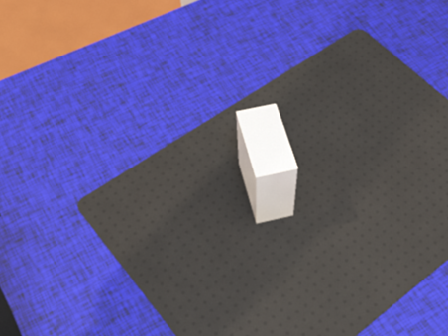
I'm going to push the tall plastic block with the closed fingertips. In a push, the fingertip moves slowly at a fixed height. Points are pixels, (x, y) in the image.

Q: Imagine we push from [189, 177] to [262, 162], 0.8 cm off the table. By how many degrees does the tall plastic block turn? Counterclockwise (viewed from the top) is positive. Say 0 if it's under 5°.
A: -30

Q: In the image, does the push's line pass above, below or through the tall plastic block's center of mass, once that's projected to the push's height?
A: Above it

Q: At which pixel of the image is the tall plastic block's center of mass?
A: [265, 165]

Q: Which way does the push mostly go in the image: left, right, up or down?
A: right
